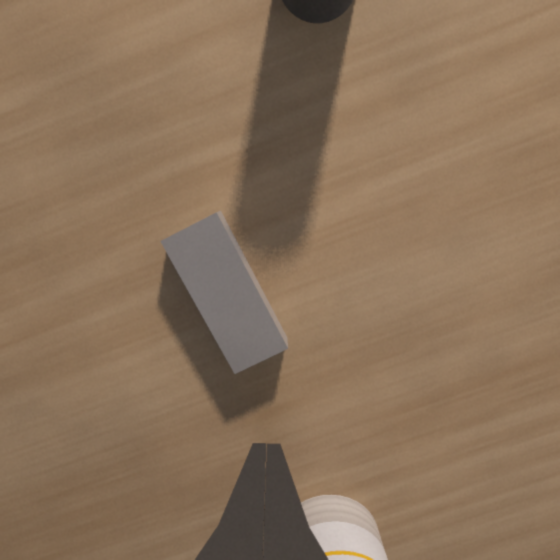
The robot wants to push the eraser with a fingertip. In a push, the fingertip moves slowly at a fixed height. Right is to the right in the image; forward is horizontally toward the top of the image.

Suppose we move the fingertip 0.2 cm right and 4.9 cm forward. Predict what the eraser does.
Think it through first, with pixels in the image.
The push goes from [266, 452] to [271, 332].
In the image, it goes mostly up.
The center of mass is at [227, 292].
The push's line passes right of the center of mass.
Pushing up, right of the center of mass, turns it counterclockwise.
Answer: It slides, and turns counterclockwise by about 10° (seen from above).

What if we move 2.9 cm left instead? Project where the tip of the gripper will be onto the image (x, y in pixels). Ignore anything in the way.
[192, 452]

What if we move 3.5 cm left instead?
[175, 453]
